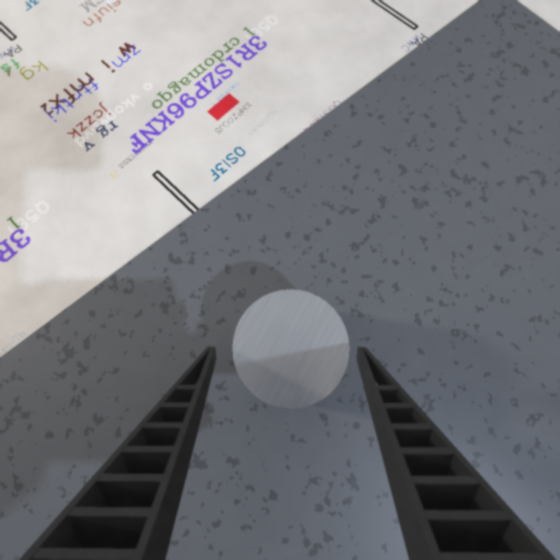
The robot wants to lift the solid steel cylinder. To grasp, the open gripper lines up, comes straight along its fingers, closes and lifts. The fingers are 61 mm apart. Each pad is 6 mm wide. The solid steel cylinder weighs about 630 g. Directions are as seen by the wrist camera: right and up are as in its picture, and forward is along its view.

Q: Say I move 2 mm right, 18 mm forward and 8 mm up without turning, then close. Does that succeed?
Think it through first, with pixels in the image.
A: Open fingertips: (226, 328) and (352, 328)
Their height above the table: 25 mm
Way in: clear.
The fingers overlap it by 21 mm from their tips.
Width at the pads: 51 mm
Once gripped, the pads press on it head-on.
Weight: about 630 g
Center of mass: (290, 348)
The pads can hold that.
Answer: Yes

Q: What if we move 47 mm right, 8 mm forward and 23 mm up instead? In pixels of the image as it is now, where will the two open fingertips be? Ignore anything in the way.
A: (321, 299) and (455, 299)

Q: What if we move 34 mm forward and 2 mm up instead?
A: (228, 335) and (342, 335)

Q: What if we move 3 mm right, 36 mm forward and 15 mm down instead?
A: (234, 366) and (347, 366)

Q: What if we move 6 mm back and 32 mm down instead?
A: (213, 432) and (360, 433)

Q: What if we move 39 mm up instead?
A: (215, 261) and (356, 261)

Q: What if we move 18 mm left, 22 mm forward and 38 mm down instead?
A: (188, 419) and (311, 420)
